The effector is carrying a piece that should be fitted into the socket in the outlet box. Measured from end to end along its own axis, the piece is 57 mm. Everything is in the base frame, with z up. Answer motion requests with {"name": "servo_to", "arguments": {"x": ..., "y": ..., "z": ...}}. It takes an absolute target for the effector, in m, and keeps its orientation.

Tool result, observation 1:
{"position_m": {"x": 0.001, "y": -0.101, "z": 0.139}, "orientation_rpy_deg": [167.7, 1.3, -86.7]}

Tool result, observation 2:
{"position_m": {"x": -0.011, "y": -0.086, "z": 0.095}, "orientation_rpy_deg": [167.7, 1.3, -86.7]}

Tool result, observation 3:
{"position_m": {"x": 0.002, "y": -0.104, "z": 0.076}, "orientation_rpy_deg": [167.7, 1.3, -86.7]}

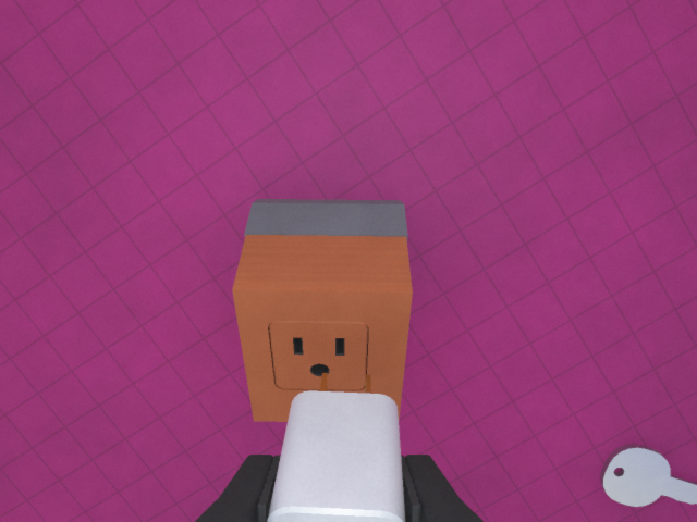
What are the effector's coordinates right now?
{"x": 0.002, "y": -0.104, "z": 0.076}

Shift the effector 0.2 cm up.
{"name": "servo_to", "arguments": {"x": 0.002, "y": -0.104, "z": 0.078}}
